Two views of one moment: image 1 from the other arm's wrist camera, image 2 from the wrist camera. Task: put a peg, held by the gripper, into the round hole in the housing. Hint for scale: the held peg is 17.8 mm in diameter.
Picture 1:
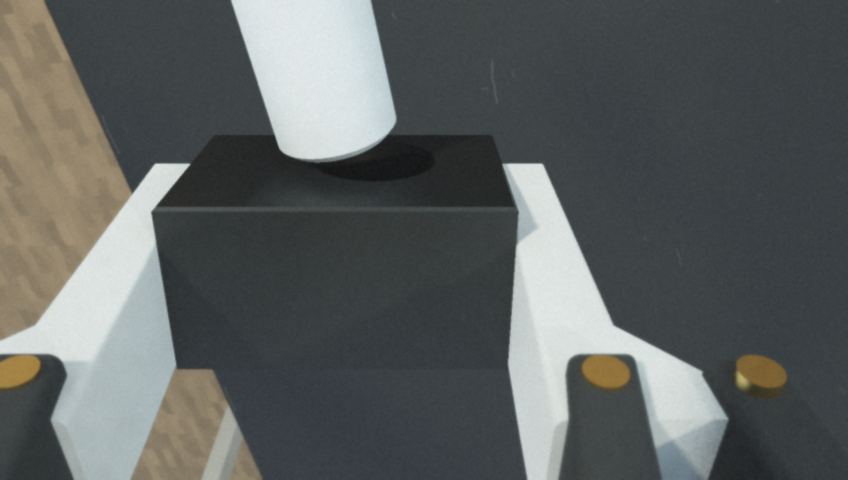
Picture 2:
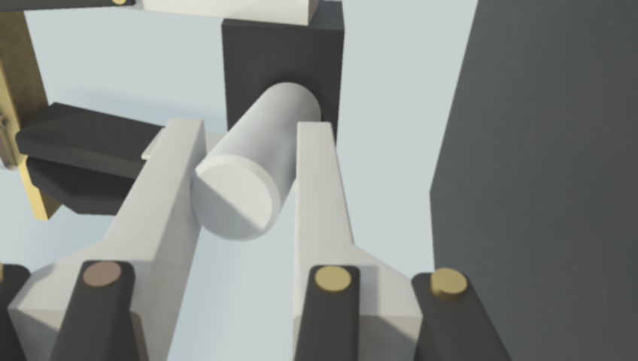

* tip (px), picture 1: (339, 136)
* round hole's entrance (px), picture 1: (375, 159)
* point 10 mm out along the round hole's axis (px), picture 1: (373, 94)
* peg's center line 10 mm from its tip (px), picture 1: (321, 73)
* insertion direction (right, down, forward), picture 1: [0.00, 0.91, 0.42]
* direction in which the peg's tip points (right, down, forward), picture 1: [0.19, 0.82, 0.54]
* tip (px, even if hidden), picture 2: (289, 113)
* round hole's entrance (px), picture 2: (292, 123)
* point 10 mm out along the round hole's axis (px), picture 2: (290, 141)
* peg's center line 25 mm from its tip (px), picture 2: (269, 144)
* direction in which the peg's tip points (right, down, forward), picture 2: [0.16, -0.40, 0.90]
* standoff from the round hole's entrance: 3.8 mm
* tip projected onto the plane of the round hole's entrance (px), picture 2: (290, 106)
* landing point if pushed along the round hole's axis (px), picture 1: (340, 161)
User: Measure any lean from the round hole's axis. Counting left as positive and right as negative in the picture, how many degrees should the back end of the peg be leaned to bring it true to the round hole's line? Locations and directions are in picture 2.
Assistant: -9°
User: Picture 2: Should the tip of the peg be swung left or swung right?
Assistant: It should be swung left.
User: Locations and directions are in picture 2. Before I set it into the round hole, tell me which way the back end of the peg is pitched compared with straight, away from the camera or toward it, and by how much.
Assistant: Toward the camera by 10°
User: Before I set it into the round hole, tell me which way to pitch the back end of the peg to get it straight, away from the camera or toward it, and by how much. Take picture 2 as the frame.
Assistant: Away from the camera by 10°
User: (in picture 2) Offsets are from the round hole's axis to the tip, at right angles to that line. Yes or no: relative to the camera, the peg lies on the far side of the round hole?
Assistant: No
